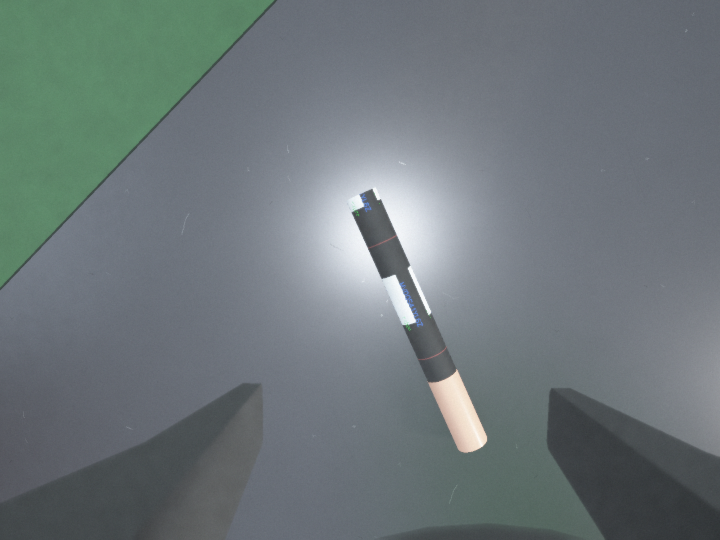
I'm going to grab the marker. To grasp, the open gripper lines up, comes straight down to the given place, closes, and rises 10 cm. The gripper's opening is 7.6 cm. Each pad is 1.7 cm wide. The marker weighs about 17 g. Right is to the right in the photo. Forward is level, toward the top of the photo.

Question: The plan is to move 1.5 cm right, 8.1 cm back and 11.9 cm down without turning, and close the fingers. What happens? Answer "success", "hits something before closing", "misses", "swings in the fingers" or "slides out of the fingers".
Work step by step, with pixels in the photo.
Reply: Open fingertips: [343, 469] and [489, 471]
Their height above the table: 0.9 cm
Way in: clear.
Between the pads: nothing. They close 0.4 cm to the side of it.
Answer: misses

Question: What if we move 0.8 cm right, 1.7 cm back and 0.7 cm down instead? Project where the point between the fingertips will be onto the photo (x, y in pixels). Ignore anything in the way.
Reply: [432, 462]

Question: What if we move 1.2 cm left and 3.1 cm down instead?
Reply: [361, 375]
